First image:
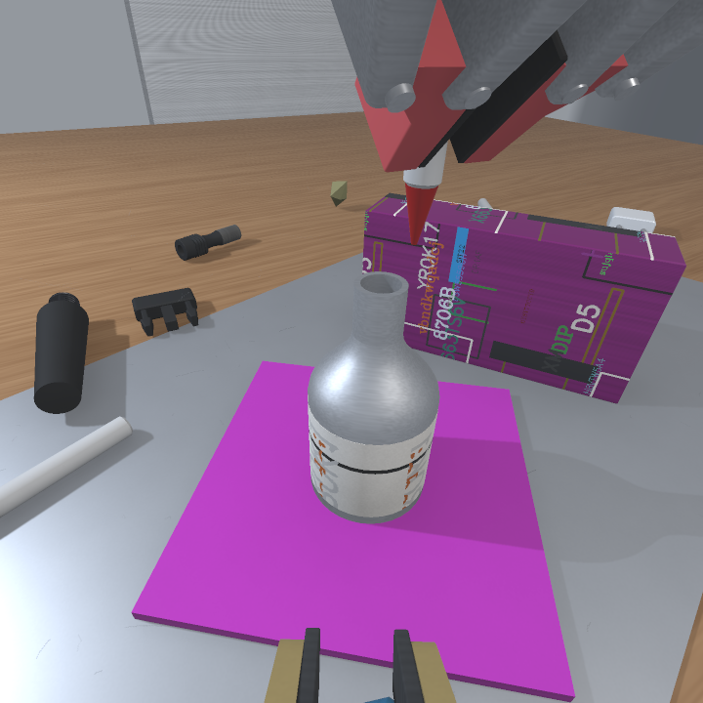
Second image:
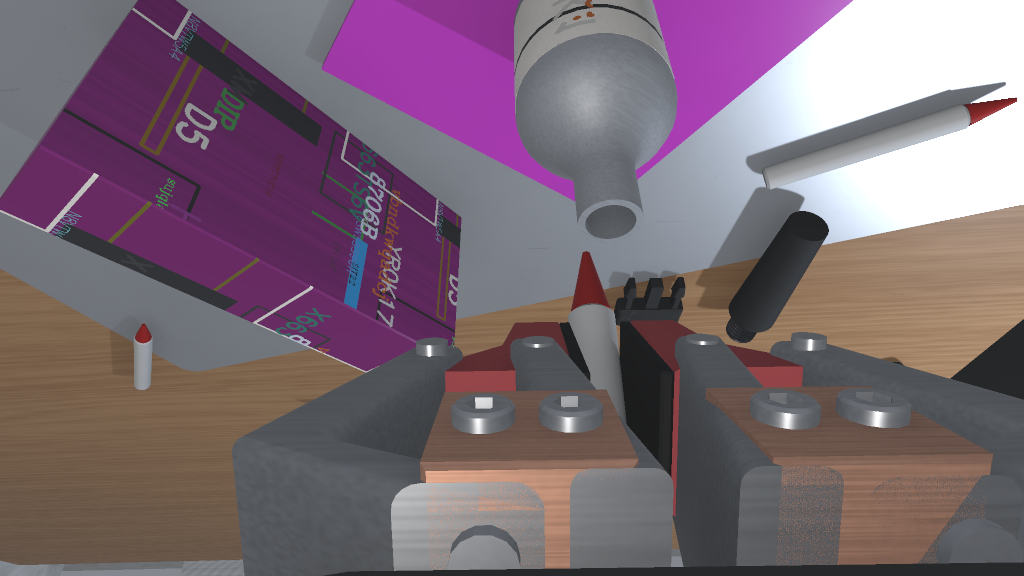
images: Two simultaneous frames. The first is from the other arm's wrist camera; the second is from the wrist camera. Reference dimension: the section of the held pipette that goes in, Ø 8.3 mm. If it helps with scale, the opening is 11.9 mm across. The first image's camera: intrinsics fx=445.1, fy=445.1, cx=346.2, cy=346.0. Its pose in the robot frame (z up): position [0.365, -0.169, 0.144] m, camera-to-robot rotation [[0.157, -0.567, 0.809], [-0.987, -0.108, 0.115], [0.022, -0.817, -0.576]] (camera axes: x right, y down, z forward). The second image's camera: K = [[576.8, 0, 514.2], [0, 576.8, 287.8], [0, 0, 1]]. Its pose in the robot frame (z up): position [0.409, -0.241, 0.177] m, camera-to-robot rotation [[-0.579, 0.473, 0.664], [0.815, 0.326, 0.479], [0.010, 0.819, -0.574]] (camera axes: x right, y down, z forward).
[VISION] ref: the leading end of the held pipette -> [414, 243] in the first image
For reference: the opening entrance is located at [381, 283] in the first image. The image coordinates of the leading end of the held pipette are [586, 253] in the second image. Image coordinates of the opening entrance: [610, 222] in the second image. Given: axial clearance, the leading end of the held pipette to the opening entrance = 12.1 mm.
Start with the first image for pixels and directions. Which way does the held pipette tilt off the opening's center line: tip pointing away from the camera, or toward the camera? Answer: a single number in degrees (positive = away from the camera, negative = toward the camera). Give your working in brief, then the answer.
Tip at [414, 243]
10 mm back along its center line: [418, 206]
If it were straight, that would be at [418, 206]
The difference has a component of 0.1 px away from the camera
At about 1.23 px/mm, that's 0.1 / 1.23 = 0.1 mm
Its rear end leans asin(0.1 / 10) = 1° that way, so its tip points toward the camera
=> -1

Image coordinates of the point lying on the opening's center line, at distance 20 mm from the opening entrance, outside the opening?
[386, 213]

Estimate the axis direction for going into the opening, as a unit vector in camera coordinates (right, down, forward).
[-0.02, 0.82, 0.58]

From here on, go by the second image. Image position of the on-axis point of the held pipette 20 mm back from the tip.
[592, 333]

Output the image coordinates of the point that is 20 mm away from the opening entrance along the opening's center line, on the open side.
[620, 292]

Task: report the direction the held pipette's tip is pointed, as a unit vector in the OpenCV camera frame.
[0.01, -0.82, 0.57]

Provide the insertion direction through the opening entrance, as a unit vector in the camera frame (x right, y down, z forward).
[-0.01, -0.82, 0.57]

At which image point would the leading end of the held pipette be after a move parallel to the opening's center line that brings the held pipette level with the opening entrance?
[581, 212]

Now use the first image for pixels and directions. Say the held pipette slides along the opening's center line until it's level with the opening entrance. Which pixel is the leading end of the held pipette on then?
[409, 284]
